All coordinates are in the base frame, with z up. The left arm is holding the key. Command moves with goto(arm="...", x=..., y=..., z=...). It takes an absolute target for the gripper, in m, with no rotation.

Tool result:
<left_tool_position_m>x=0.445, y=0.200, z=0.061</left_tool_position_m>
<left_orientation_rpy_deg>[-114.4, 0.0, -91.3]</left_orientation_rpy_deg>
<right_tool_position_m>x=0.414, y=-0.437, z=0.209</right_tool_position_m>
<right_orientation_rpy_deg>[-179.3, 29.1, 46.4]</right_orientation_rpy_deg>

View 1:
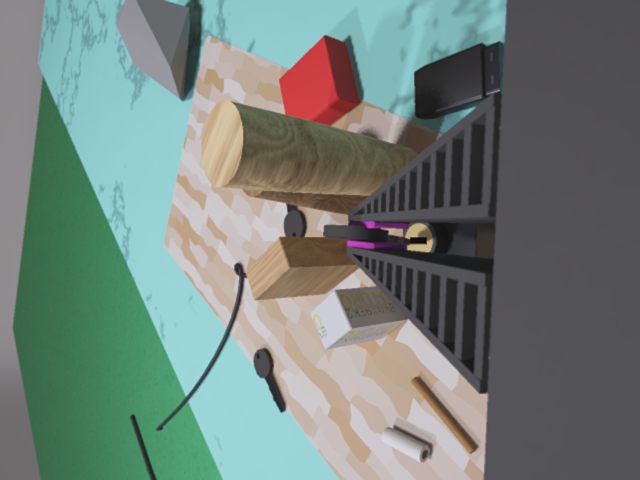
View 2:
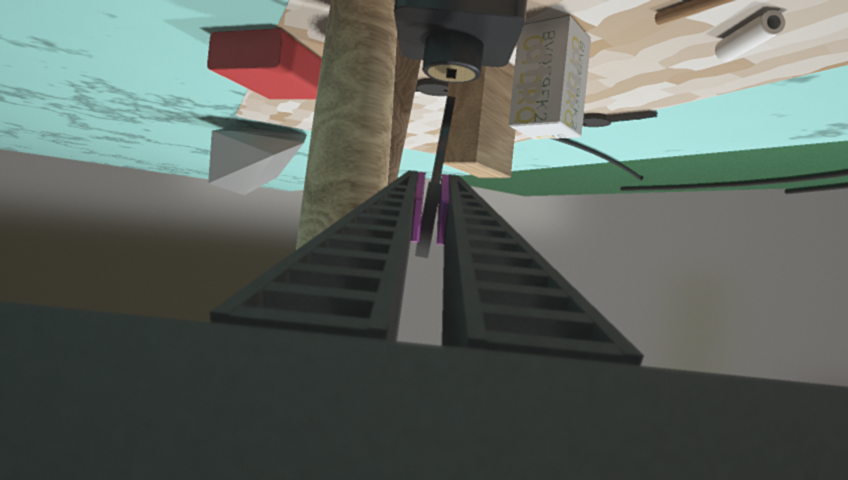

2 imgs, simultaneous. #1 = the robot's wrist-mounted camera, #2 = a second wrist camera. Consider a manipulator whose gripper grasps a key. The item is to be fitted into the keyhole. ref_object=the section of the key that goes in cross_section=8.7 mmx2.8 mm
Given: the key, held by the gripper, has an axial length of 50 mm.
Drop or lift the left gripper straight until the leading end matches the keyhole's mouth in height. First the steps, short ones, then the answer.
Now at x=0.445, y=0.200, z=0.061
Move by x=0.000, y=0.000, z=-0.008
x: 0.445 + 0.000 = 0.445
y: 0.200 + 0.000 = 0.200
z: 0.061 - 0.008 = 0.053
So: goto(arm="left", x=0.445, y=0.200, z=0.053)

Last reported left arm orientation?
[-114.4, 0.0, -91.3]

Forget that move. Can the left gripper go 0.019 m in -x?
goto(arm="left", x=0.426, y=0.200, z=0.061)
